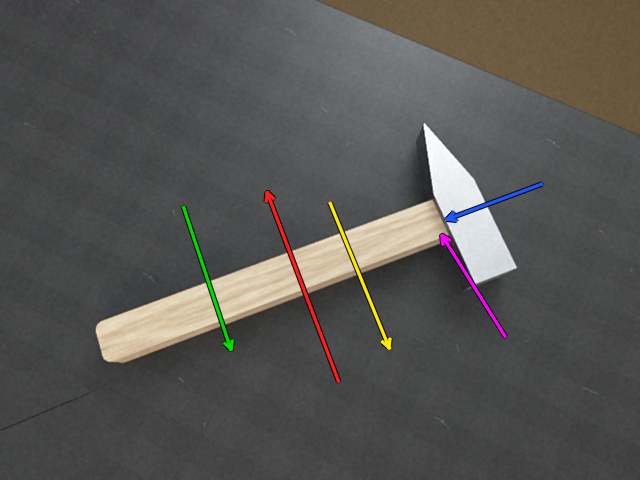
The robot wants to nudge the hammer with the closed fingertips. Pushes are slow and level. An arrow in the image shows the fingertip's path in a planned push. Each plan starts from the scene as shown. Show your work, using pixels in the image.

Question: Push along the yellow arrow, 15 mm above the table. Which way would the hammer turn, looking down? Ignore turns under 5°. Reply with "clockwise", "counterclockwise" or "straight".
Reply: Center of mass: [438, 225]
Path: [330, 203] to [389, 347]
Looking along the push, its line passes 50 mm right of the center of mass.
Pushing on the right turns it counterclockwise.
Answer: counterclockwise

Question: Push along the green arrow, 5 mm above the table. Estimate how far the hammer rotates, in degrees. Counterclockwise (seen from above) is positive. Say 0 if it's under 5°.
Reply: Center of mass: [438, 225]
Path: [183, 207] to [230, 349]
Looking along the push, its line passes 124 mm right of the center of mass.
Pushing on the right turns it counterclockwise.
Answer: 21
